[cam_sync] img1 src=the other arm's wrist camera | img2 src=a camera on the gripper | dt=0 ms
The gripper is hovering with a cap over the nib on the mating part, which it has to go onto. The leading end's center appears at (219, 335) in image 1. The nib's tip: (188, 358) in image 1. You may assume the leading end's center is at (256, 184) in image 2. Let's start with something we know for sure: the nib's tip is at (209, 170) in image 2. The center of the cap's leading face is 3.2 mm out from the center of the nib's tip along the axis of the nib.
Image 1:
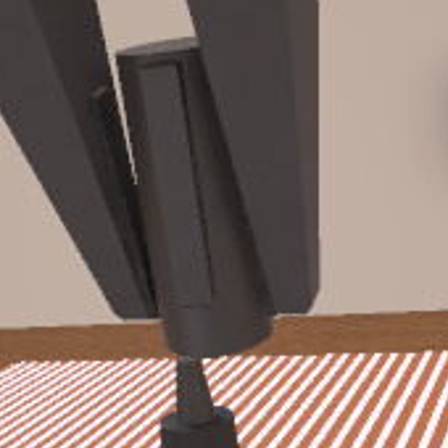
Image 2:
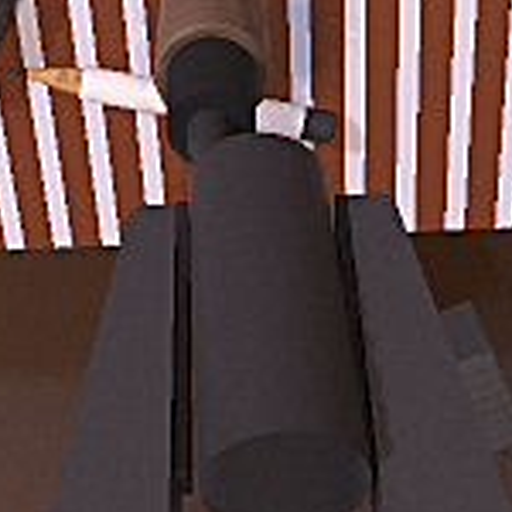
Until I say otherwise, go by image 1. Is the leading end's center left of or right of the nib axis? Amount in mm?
right, 4.8 mm

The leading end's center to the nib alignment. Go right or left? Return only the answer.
left

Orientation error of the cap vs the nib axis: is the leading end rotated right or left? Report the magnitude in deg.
right, 1 degree

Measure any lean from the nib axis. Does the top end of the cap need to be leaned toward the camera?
No

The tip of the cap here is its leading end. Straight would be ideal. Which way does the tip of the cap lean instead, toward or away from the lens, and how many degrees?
Away from the lens, 9°

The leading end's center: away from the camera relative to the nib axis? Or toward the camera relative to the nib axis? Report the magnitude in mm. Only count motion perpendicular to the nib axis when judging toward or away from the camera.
toward, 2.2 mm

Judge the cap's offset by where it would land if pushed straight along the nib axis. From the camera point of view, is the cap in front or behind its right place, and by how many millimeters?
In front, 2.2 mm
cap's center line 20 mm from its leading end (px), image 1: (198, 196)
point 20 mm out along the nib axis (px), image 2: (207, 277)
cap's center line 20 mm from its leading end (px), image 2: (268, 316)
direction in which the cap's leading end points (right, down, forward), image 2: [-0.01, -0.68, 0.74]
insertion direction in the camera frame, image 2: [0.04, -0.56, 0.82]
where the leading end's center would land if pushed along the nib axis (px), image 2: (255, 168)
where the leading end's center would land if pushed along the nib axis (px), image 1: (222, 357)

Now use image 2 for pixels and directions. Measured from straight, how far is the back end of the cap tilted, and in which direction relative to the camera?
8°, away from the camera

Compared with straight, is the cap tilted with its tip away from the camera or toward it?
It's tilted with its tip toward the camera.
